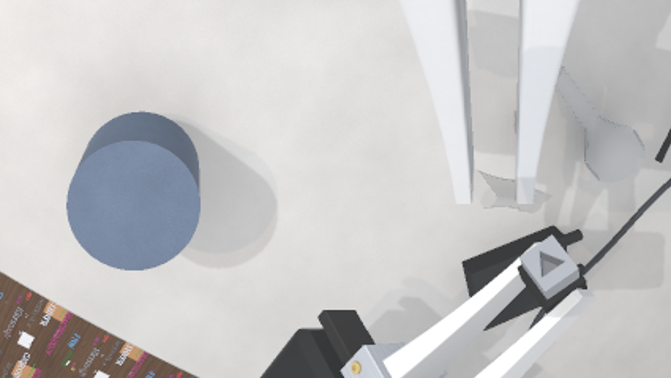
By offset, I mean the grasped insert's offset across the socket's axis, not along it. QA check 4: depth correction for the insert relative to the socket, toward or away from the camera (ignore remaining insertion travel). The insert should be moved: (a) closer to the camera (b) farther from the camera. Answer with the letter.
a
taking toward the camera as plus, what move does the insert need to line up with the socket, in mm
+7 mm
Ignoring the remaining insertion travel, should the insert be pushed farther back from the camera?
No.
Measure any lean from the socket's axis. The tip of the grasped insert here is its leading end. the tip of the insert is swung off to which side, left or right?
right
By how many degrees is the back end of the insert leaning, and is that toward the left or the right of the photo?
23°, toward the left.
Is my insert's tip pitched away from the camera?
Yes.
